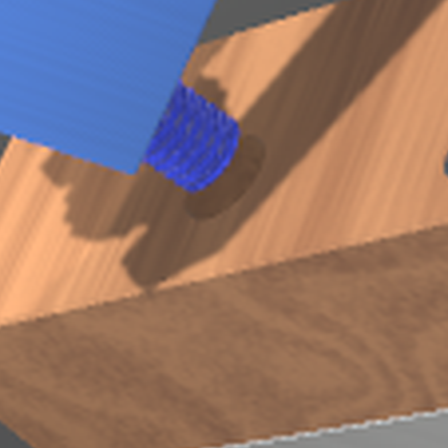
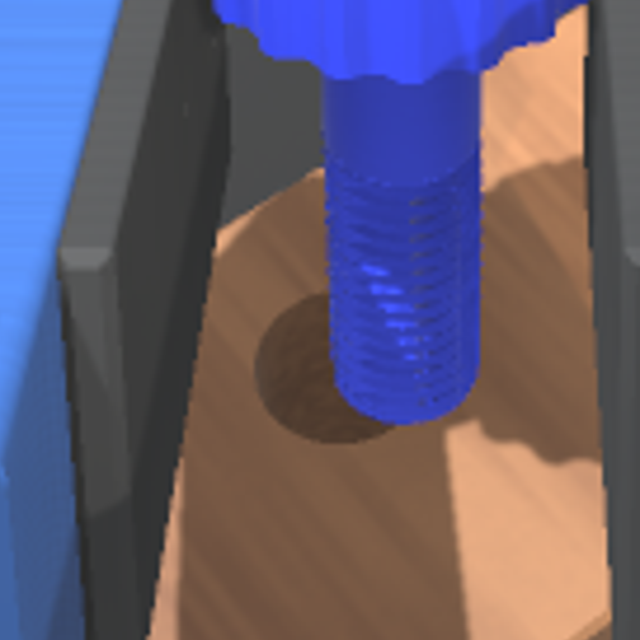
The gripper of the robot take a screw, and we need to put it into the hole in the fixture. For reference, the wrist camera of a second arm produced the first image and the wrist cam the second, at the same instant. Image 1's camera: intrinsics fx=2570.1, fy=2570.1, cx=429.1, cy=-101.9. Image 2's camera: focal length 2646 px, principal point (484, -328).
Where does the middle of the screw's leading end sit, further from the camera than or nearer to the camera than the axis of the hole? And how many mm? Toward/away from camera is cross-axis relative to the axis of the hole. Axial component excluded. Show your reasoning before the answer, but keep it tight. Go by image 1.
Image 1: tip at (211, 156), hole at (224, 177)
Image 2: tip at (405, 367), hole at (342, 365)
Let g be the gap along the axis, d the offset away from image 1's camera, and s the offset downward in image 1
s ≈ -0.6 mm
In image 1 it looks 2.2 mm out along the axis: 0.88 g + 0.48 d = 2.2
In image 2 it looks 3.3 mm across the axis (right is positive): 1.0 d + 0.09 s = 3.3
Solving: g = 0.7 mm, d = 3.4 mm
Answer: Further, 3.4 mm
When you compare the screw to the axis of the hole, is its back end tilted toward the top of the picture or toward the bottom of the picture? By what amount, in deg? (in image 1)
Down, 7°
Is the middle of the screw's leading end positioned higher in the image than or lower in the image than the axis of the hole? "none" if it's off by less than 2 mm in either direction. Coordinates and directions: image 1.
none
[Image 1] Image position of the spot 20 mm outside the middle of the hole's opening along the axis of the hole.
(76, 38)
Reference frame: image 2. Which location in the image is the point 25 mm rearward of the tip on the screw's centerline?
(401, 32)
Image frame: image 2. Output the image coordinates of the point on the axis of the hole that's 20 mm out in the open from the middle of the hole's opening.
(324, 145)
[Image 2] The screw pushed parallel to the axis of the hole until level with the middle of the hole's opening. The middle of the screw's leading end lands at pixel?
(406, 373)
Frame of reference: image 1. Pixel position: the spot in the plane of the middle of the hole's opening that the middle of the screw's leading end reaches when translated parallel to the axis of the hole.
(215, 160)
